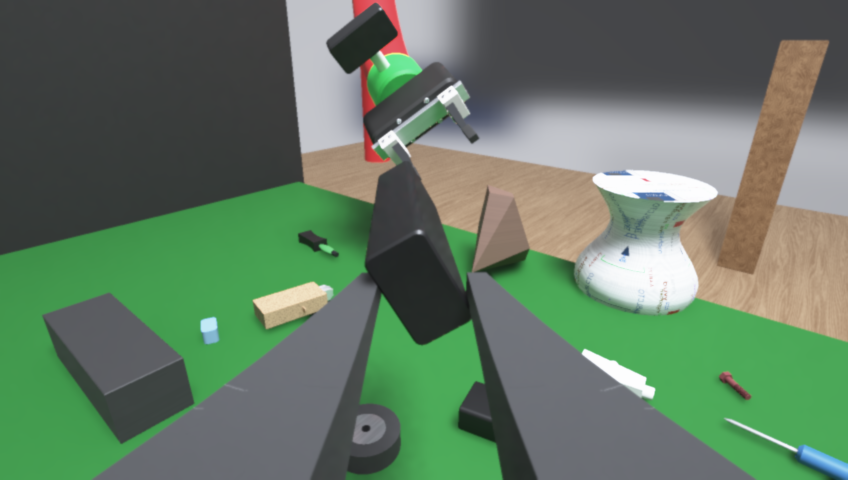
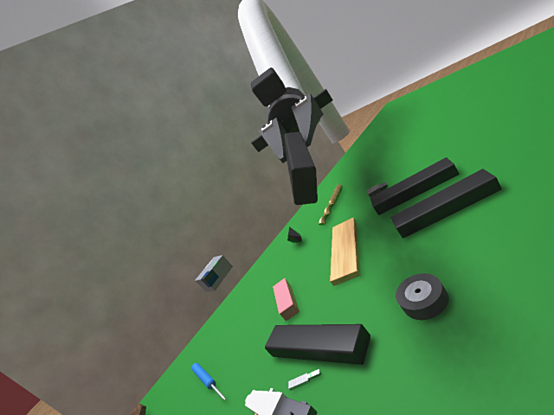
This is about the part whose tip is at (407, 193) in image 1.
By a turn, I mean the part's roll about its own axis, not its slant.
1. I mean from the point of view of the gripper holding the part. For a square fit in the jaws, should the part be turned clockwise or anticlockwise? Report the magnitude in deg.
30° clockwise
